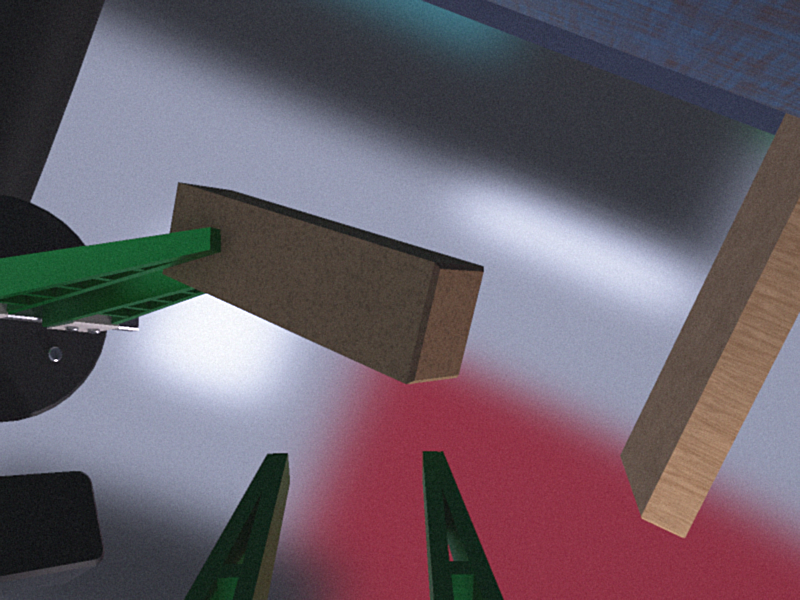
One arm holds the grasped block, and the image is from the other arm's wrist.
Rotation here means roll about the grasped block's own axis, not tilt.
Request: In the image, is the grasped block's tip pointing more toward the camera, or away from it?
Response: toward
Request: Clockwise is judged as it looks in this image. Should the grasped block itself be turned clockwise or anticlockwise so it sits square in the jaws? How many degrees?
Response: 7 deg clockwise
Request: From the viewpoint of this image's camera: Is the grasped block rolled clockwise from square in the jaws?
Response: no
